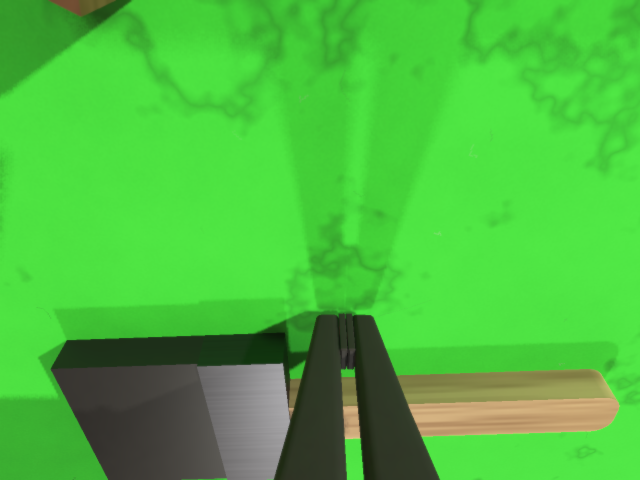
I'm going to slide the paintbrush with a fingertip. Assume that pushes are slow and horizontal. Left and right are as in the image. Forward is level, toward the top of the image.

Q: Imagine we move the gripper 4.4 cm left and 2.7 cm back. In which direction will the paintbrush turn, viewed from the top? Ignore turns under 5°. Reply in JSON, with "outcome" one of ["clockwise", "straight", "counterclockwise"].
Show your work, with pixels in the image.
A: The push goes from (344, 322) to (212, 382).
In the image, it goes mostly left.
The center of mass is at (278, 410). Projected to the push's height, it's at (279, 405).
The push's line passes above the center of mass.
Pushing left, above the center of mass, turns it counterclockwise.
Answer: {"outcome": "counterclockwise"}

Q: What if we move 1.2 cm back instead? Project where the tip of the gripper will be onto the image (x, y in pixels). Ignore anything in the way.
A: (343, 350)
